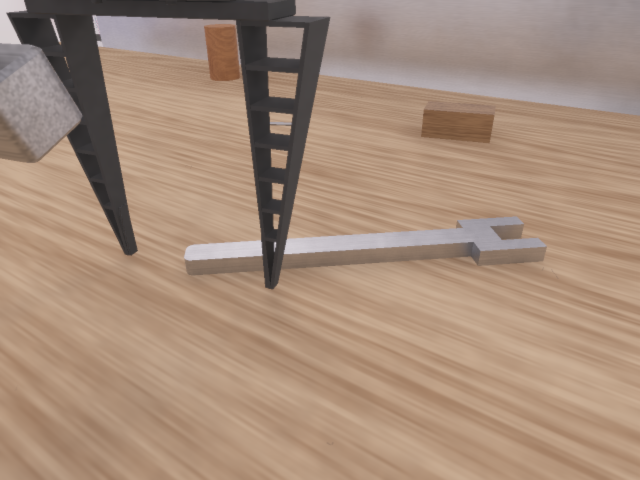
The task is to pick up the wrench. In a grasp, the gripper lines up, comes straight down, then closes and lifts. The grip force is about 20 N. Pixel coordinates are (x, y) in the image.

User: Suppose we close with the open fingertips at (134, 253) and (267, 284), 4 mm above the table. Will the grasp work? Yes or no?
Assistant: No
